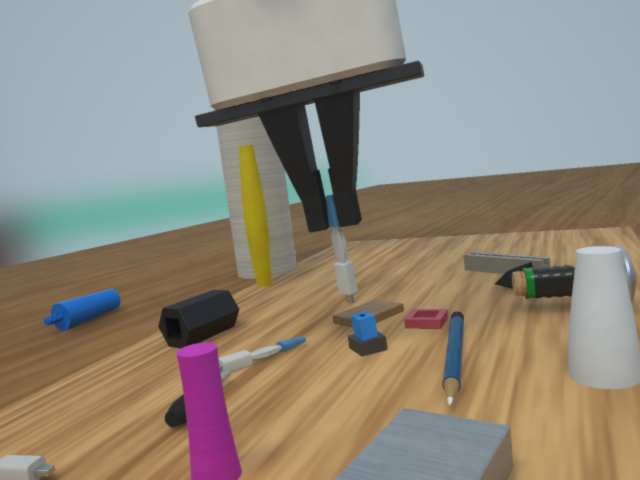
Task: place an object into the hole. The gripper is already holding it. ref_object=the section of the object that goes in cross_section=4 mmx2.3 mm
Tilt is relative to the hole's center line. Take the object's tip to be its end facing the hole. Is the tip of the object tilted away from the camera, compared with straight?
Yes
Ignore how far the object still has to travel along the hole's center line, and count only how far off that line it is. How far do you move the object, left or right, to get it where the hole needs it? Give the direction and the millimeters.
4.8 mm right
